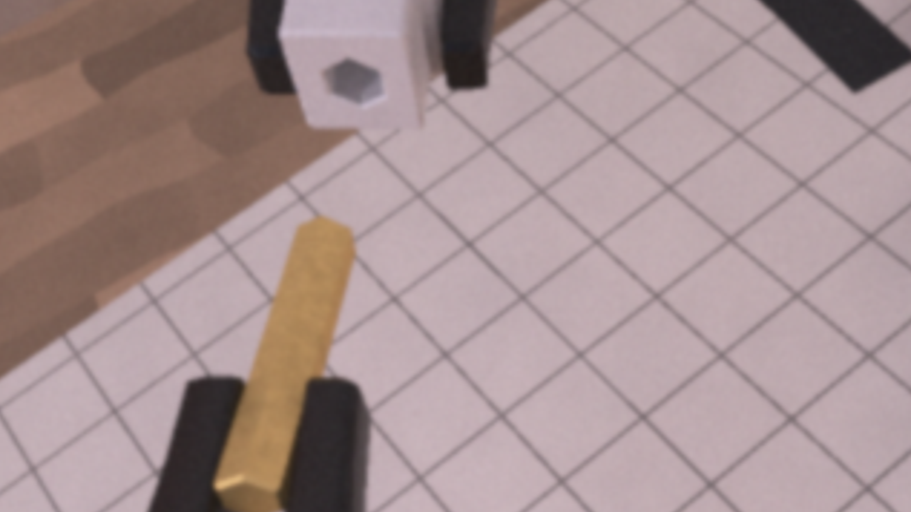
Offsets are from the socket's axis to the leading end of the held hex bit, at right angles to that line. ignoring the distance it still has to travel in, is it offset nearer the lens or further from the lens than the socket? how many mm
nearer the lens, 1.4 mm
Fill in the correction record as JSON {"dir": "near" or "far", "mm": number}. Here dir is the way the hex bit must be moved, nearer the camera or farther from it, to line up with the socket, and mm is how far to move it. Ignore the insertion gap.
{"dir": "far", "mm": 1.4}
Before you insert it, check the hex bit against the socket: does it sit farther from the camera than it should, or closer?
Closer
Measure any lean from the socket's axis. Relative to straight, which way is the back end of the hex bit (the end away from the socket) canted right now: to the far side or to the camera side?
Camera side
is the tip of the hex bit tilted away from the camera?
yes
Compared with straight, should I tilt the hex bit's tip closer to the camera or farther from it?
Closer to the camera.
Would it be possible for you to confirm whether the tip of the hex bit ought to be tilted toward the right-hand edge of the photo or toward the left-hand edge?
It ought to be tilted toward the left-hand edge.
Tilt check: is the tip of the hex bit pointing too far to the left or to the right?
right
